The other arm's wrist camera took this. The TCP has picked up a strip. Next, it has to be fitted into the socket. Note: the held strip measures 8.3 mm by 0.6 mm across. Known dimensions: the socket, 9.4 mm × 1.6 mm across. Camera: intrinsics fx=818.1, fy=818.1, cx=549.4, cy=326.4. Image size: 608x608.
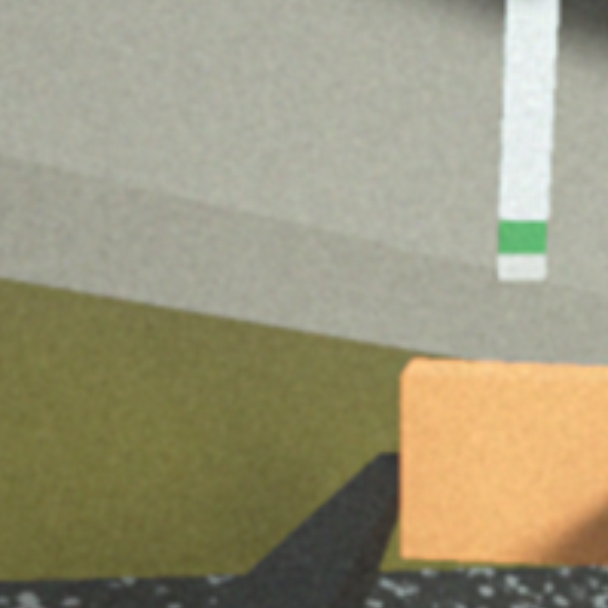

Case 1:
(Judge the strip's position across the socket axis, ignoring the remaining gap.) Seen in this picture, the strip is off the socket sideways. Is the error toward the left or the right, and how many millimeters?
Toward the right, 2 mm
